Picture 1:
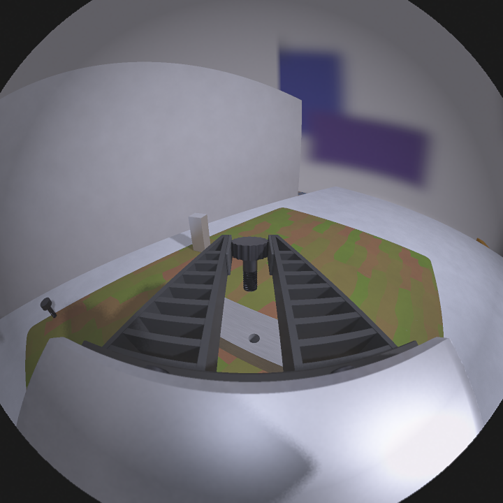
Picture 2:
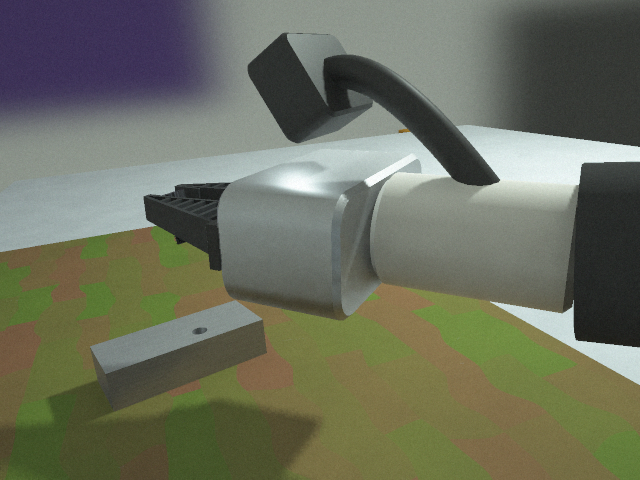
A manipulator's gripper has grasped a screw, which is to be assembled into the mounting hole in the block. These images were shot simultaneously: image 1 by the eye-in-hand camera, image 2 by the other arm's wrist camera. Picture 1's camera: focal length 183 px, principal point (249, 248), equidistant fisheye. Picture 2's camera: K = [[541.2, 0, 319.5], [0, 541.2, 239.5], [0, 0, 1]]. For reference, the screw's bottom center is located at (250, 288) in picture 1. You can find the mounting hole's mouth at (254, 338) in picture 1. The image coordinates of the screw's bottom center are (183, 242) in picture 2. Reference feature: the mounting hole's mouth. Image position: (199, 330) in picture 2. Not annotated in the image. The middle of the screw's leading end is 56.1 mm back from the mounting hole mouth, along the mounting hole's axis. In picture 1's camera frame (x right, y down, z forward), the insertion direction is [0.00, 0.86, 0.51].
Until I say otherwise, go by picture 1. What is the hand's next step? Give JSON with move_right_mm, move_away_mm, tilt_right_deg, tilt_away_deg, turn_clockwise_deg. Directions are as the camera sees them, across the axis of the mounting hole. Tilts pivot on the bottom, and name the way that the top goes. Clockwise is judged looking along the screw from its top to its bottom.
{"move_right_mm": 2.9, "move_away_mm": 1.8, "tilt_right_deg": 1, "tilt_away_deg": -14, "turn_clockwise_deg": 0}
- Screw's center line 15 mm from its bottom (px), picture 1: (250, 263)
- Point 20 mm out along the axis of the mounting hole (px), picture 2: (194, 299)
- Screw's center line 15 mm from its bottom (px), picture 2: (174, 216)
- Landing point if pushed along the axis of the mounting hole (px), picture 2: (198, 333)
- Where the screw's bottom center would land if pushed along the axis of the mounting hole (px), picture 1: (250, 340)

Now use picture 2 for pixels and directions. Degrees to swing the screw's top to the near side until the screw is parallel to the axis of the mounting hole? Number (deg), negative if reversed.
9

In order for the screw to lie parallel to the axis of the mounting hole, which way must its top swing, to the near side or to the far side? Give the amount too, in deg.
9° to the near side

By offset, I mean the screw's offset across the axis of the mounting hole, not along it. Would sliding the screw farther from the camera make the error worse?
No

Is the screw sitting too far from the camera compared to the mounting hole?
No
